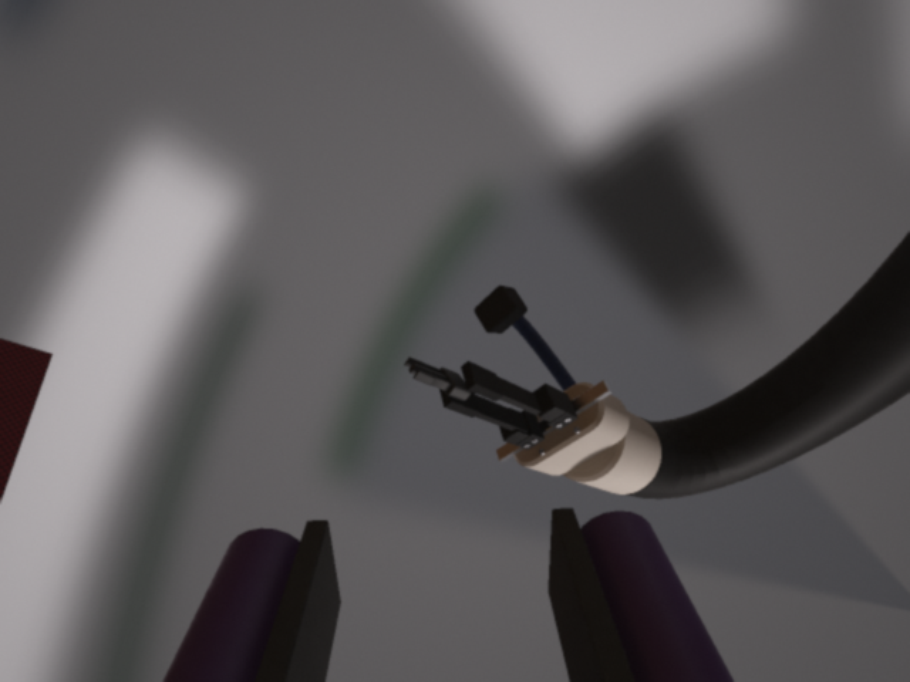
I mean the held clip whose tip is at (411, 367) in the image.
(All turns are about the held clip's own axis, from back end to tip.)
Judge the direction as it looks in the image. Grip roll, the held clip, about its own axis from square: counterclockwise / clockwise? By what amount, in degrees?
Counterclockwise, 18°
